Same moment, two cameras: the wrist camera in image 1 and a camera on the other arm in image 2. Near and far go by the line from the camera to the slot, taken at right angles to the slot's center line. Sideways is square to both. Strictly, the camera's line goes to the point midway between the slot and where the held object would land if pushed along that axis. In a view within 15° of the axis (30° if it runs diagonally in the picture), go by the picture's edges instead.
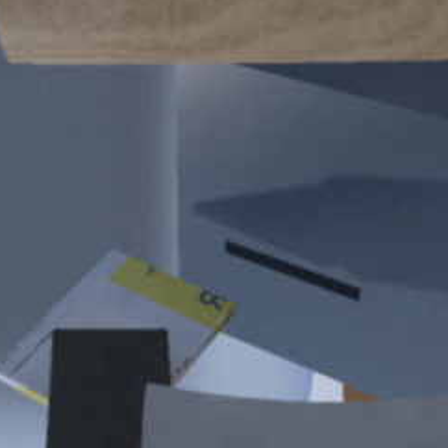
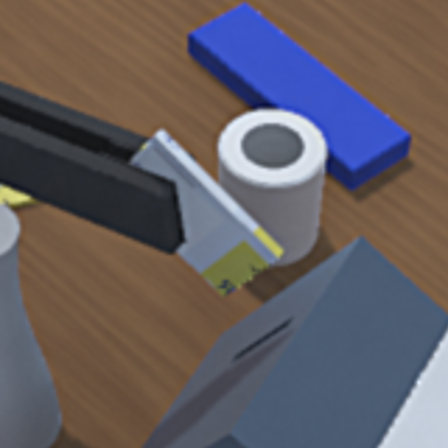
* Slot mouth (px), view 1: (290,269)
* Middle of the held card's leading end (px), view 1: (172,279)
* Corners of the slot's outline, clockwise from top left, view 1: (225,239), (361,288), (359,302), (224,252)
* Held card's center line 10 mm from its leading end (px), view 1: (138,316)
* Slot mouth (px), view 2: (260,341)
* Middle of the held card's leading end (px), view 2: (253,275)
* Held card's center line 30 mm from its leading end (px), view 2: (141,164)
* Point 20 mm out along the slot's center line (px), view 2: (186,276)
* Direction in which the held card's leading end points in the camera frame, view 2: [0.71, 0.69, 0.16]
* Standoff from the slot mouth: 11.9 mm
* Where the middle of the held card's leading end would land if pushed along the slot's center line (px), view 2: (298,315)
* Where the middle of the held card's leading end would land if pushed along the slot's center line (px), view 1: (210,242)
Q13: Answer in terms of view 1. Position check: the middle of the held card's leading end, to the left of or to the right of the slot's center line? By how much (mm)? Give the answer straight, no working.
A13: Left, 12.8 mm
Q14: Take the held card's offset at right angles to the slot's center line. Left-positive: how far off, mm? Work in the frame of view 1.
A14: 12.8 mm
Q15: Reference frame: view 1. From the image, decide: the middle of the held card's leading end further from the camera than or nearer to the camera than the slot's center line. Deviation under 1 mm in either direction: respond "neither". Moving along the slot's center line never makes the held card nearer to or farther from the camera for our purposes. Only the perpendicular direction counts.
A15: Further
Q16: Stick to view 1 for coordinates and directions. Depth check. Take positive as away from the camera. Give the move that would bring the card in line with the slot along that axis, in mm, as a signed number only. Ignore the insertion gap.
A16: -8.1
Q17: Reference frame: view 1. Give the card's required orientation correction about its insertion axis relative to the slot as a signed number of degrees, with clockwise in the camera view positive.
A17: -4°
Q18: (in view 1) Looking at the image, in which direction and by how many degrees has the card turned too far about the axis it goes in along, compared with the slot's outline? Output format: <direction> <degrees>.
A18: clockwise 4
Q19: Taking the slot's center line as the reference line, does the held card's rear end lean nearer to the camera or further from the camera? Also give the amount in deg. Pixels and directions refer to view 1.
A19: Further, 3 degrees
